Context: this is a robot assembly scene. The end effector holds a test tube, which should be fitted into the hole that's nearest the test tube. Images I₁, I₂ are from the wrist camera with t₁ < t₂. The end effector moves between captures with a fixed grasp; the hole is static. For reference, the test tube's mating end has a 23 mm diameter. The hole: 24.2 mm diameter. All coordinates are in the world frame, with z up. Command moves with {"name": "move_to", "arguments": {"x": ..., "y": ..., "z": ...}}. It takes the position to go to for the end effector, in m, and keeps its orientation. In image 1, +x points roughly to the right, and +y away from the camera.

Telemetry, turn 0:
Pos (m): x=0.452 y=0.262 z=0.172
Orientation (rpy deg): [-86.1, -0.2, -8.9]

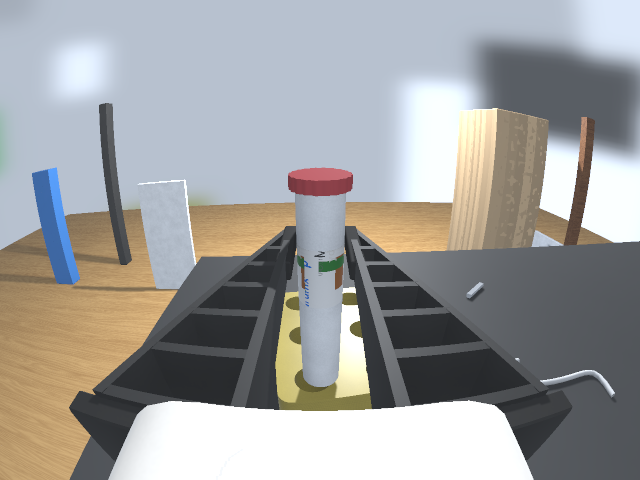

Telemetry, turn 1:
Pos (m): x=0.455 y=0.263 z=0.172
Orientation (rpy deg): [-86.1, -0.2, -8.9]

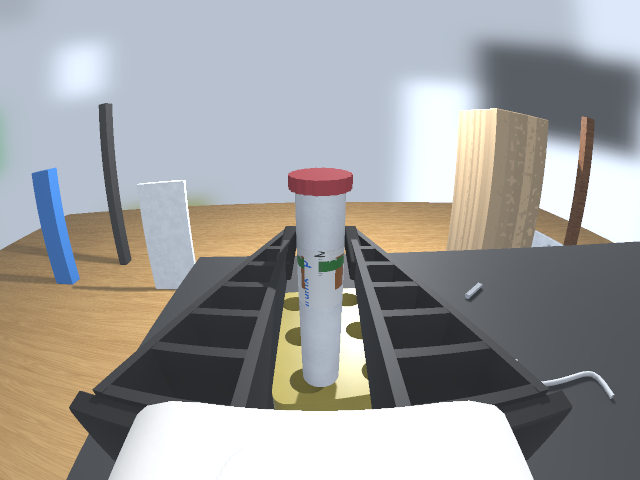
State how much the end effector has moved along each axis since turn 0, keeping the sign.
x=0.003 y=0.001 z=0.000
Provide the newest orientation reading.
[-86.1, -0.2, -8.9]
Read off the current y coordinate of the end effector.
0.263 m
